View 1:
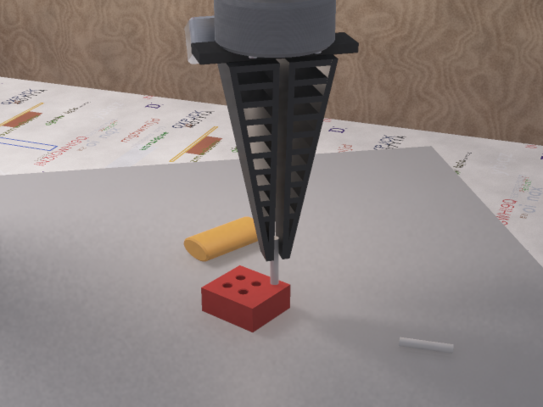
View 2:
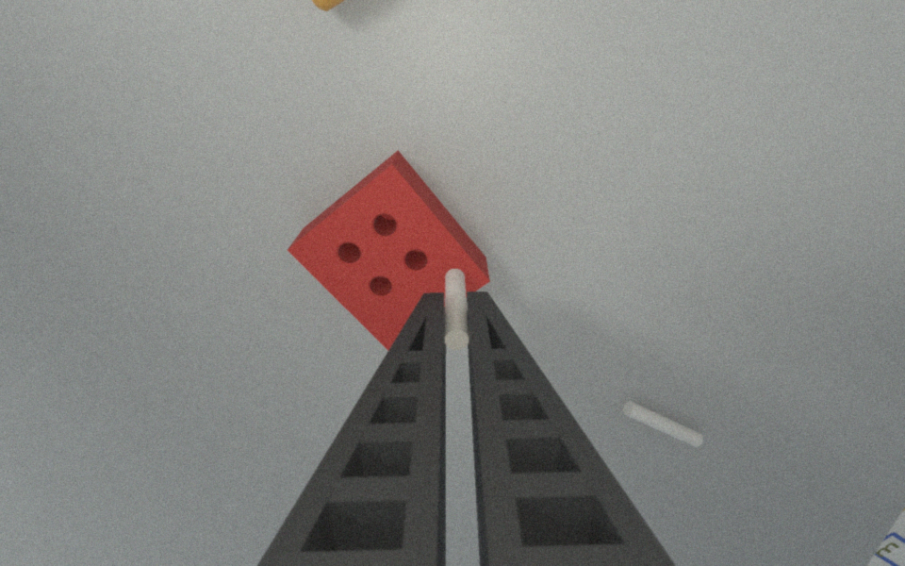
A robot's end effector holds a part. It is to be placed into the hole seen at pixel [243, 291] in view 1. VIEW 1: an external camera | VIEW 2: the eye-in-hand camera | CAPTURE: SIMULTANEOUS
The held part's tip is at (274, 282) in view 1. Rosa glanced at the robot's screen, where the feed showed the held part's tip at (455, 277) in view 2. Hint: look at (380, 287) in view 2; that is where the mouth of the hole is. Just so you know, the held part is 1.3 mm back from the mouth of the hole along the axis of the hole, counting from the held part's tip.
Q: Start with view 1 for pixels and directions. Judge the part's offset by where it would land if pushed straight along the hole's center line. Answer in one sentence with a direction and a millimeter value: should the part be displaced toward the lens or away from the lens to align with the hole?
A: It should be displaced 7.7 mm toward the lens.
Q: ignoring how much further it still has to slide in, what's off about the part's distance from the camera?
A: it's too far
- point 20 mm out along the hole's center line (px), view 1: (242, 261)
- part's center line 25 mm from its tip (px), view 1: (274, 245)
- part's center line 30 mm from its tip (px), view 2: (456, 339)
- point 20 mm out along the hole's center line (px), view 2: (370, 326)
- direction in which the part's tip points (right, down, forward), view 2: [-0.01, -0.45, 0.90]
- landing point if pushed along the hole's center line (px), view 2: (454, 275)
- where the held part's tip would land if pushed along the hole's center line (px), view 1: (274, 284)
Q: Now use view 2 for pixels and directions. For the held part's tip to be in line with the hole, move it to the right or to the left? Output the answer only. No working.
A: left
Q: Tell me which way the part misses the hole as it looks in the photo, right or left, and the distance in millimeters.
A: Right, 19.1 millimeters
